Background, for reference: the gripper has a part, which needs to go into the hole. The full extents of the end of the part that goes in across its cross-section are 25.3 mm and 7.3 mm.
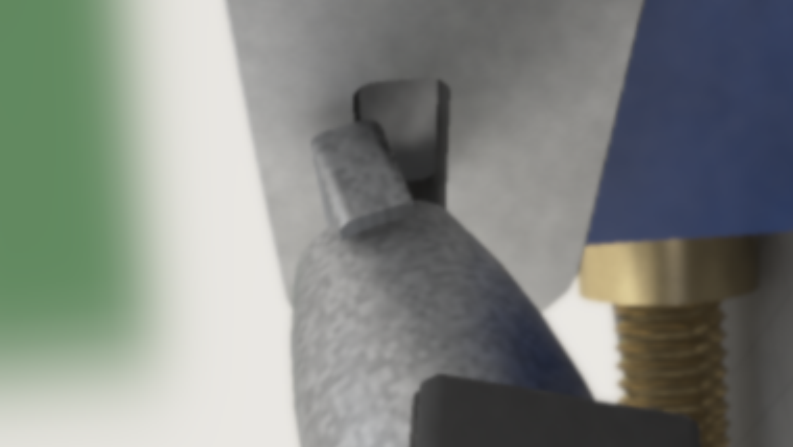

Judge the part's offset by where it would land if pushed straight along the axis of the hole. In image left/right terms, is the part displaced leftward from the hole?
Yes

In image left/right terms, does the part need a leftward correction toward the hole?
No

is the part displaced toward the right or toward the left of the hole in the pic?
toward the left

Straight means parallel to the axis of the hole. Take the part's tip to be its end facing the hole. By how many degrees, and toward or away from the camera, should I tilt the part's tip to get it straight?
3.1 degrees, toward the camera.

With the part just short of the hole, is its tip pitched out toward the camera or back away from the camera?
Back away from the camera

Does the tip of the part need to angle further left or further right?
Further right

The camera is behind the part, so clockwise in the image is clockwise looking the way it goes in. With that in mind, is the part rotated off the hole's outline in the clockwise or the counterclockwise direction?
It's rotated off in the counterclockwise direction.

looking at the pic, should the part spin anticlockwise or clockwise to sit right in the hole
clockwise

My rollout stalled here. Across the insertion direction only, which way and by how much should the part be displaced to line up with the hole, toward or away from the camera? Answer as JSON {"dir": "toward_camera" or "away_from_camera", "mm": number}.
{"dir": "toward_camera", "mm": 2}

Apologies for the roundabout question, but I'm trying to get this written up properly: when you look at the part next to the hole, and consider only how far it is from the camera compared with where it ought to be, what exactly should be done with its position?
Move it closer to the camera

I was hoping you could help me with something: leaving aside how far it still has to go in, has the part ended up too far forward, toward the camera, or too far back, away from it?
back
